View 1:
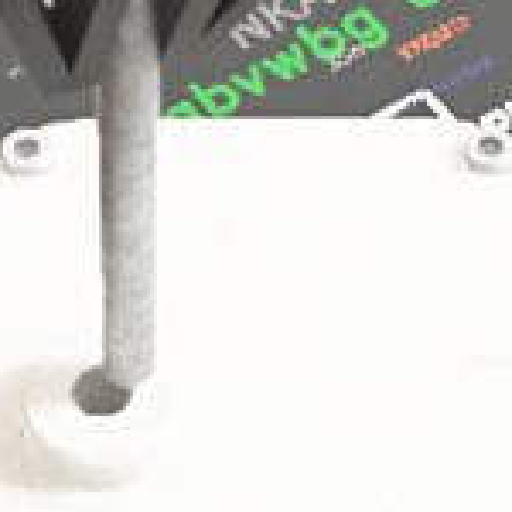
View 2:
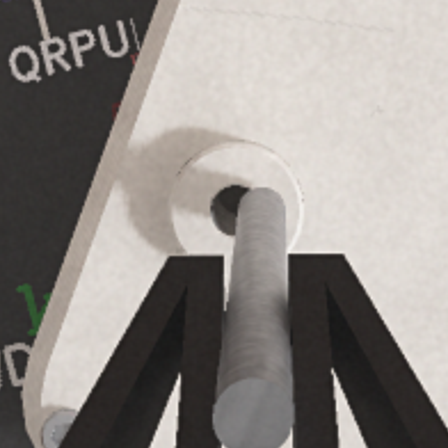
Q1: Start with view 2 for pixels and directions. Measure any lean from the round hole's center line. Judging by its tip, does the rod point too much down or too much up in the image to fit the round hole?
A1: up

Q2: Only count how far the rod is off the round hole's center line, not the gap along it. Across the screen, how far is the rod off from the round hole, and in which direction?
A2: 2 mm to the right
